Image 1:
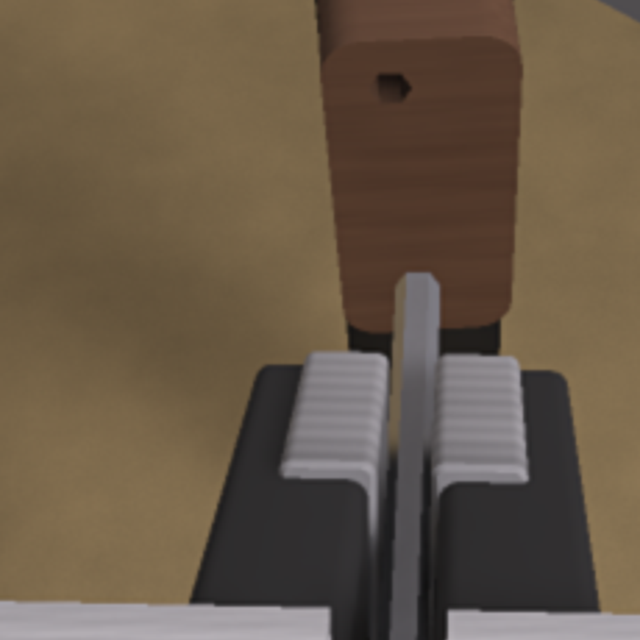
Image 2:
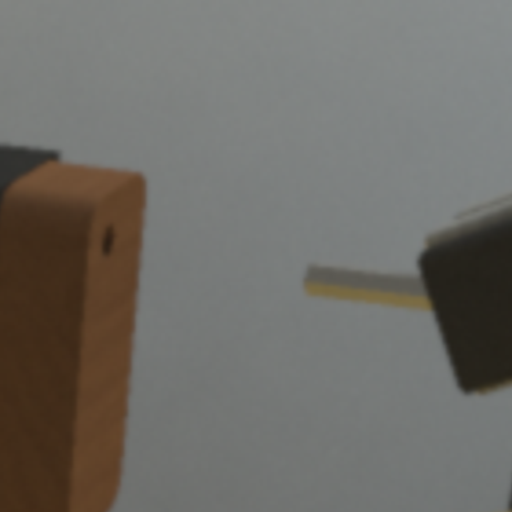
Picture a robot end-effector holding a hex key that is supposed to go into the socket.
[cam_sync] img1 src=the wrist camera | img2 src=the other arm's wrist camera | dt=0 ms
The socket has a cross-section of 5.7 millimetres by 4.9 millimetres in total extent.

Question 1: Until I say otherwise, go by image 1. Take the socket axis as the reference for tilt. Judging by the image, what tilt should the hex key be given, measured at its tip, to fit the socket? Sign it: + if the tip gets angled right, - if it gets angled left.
-5.0°

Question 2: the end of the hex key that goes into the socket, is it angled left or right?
right

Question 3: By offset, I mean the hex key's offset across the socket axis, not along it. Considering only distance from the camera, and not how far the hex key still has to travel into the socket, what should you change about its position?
Move it closer to the camera

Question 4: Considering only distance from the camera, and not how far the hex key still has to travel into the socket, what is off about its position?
It is too far from the camera

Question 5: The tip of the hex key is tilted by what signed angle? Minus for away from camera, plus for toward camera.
-2.5°

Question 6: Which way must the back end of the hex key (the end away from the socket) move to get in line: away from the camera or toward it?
Away from the camera

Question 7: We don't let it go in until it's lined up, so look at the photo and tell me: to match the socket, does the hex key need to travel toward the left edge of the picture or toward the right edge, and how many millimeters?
Toward the left edge, 2 mm

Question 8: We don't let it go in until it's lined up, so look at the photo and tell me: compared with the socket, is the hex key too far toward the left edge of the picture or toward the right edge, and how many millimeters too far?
Toward the right edge, 2 mm
